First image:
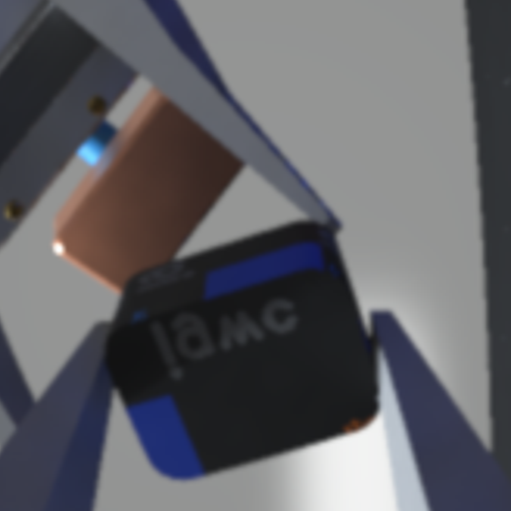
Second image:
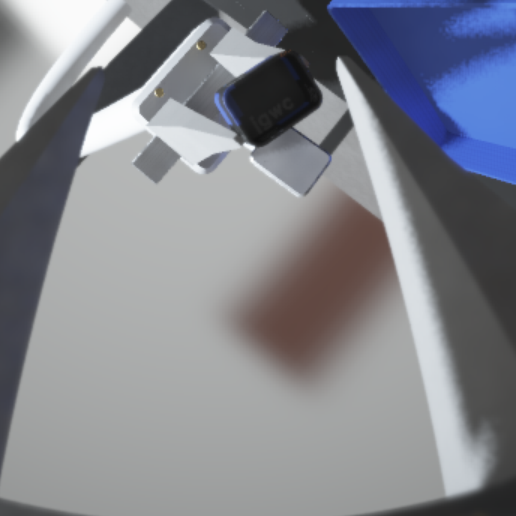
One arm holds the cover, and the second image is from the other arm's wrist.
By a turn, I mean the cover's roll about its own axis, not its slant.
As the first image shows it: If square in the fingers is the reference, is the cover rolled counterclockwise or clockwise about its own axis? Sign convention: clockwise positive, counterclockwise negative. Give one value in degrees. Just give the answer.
-16.2

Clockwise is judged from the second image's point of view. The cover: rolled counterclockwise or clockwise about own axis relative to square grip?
Clockwise

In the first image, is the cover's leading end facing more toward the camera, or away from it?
Away
